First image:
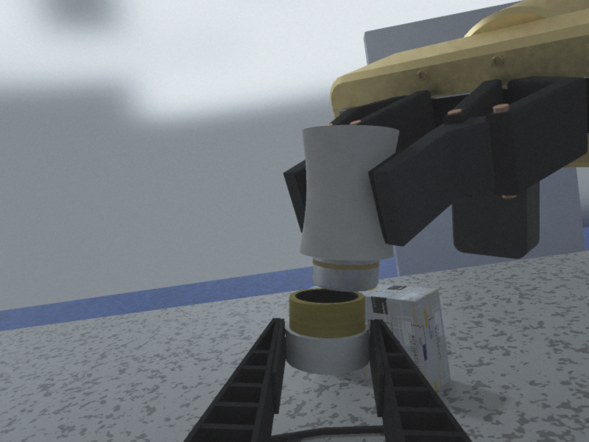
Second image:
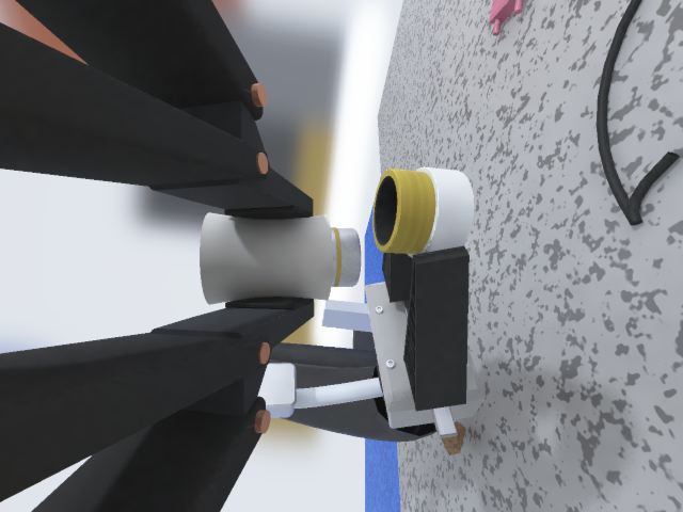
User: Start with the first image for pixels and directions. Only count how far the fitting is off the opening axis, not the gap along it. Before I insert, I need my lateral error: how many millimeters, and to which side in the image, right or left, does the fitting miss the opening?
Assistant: 6.5 mm, right
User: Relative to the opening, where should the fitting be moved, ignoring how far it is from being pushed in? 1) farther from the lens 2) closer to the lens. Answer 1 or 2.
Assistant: 1
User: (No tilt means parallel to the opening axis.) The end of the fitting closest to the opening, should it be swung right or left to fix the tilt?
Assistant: It should be swung right.
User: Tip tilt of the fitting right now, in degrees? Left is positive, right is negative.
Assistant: +2°
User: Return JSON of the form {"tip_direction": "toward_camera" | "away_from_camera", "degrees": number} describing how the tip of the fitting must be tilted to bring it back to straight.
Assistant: {"tip_direction": "toward_camera", "degrees": 2}
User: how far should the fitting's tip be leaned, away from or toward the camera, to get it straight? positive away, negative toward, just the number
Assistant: -2°
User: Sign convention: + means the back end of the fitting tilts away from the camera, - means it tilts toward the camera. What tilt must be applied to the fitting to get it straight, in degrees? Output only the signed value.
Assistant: +2
